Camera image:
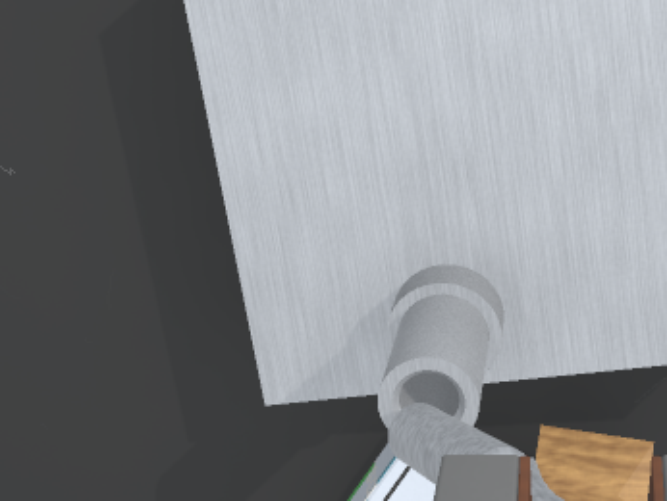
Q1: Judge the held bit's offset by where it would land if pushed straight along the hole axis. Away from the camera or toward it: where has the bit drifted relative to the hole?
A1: Away from it

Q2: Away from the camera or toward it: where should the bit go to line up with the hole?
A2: Toward it

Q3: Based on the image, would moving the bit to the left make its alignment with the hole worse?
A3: Yes

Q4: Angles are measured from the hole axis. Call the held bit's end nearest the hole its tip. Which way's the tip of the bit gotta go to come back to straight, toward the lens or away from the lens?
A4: Toward

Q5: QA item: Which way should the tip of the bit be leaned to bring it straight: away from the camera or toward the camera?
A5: The tip should be leaned 27° toward the camera.

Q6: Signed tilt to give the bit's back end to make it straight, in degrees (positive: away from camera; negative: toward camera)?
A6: +27°

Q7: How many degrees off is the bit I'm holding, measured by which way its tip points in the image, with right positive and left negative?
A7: -20°
